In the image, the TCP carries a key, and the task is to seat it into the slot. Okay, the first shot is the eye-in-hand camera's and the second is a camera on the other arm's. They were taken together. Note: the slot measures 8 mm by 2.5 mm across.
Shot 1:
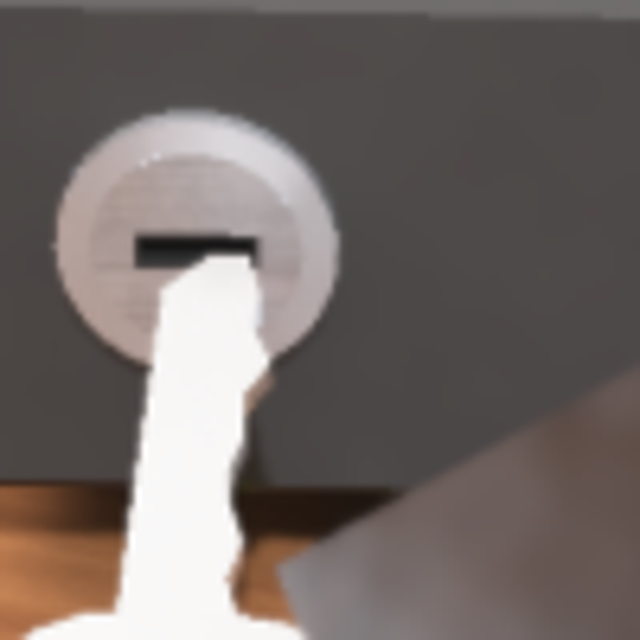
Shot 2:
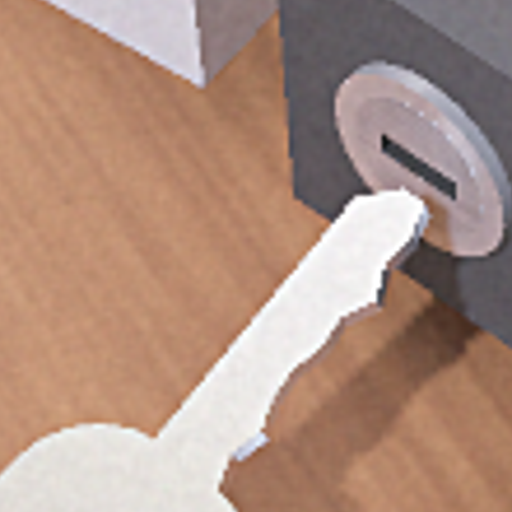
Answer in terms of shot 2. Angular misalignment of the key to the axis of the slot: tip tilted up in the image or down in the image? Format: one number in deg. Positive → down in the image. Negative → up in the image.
-7
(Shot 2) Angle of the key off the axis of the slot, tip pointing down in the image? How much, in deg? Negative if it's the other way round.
-7
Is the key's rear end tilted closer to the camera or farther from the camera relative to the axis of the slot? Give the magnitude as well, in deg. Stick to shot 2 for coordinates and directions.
Farther, 18 degrees
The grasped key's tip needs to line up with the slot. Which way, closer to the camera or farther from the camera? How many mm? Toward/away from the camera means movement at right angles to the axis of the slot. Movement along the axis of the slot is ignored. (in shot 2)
Farther, 1.6 mm
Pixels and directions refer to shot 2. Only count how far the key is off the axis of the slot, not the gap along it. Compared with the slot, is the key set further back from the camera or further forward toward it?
Further forward
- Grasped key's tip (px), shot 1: [230, 268]
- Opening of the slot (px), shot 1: [196, 251]
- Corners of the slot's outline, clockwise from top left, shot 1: [133, 232], [258, 235], [258, 270], [134, 267]
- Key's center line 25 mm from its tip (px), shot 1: [190, 585]
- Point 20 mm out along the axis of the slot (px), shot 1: [166, 412]
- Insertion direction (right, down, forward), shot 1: [0.04, -0.60, 0.80]
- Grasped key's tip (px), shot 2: [416, 202]
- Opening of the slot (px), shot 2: [418, 166]
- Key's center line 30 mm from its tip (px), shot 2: [178, 488]
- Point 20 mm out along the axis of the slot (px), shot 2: [253, 319]
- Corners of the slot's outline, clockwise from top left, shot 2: [381, 131], [456, 182], [456, 202], [381, 151]
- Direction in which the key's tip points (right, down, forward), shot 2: [0.63, -0.77, 0.06]
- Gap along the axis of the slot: 3.2 mm
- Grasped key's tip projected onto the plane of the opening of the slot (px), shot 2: [441, 178]
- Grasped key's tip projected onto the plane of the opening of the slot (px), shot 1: [234, 244]
